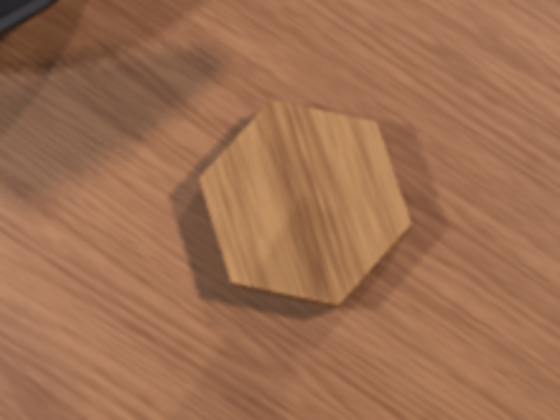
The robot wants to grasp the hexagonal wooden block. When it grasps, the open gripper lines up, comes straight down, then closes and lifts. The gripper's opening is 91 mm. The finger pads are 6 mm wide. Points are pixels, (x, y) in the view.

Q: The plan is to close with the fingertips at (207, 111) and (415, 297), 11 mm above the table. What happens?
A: It's held firmly, and lifts cleanly.
